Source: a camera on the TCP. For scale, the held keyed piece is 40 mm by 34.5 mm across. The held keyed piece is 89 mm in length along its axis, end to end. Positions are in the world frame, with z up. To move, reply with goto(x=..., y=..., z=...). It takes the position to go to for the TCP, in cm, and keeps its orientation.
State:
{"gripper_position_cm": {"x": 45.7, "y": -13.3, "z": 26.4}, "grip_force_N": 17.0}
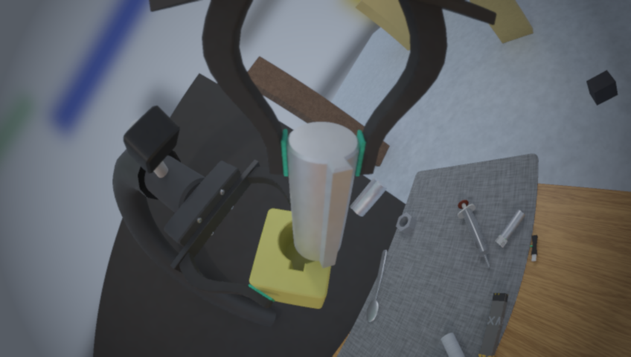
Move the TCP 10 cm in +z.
goto(x=45.7, y=-13.3, z=36.4)
